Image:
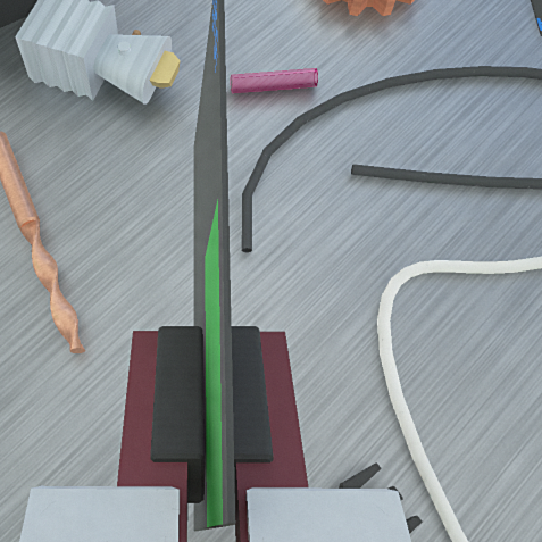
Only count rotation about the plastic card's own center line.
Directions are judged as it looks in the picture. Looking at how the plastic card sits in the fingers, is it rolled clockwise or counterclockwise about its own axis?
Clockwise
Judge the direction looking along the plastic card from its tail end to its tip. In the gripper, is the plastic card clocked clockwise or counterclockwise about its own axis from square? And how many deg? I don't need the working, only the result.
Clockwise, 4°
